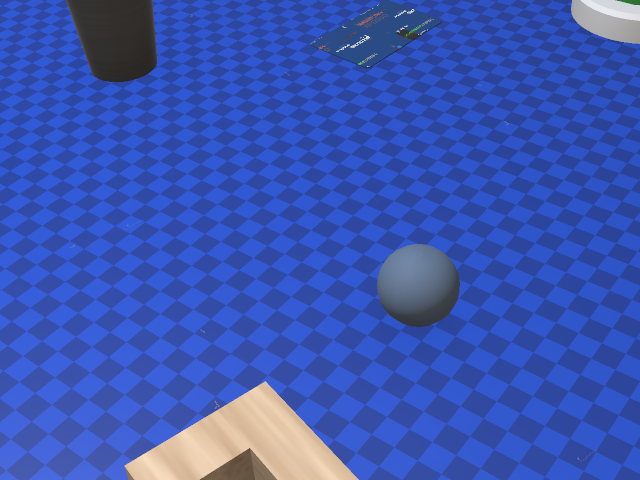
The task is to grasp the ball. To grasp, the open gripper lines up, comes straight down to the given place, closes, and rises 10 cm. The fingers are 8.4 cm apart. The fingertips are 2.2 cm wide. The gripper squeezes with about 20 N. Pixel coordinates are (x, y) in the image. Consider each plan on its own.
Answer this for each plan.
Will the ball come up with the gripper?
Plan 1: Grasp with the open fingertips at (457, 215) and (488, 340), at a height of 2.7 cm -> No
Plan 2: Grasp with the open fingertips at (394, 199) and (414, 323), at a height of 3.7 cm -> No
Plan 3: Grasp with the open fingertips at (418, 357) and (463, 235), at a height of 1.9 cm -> Yes
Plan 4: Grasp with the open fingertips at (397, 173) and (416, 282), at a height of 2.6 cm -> No
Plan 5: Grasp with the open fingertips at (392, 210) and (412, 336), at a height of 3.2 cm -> No
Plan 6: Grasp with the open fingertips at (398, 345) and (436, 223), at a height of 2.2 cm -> Yes
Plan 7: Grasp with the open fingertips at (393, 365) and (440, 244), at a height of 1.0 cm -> Yes
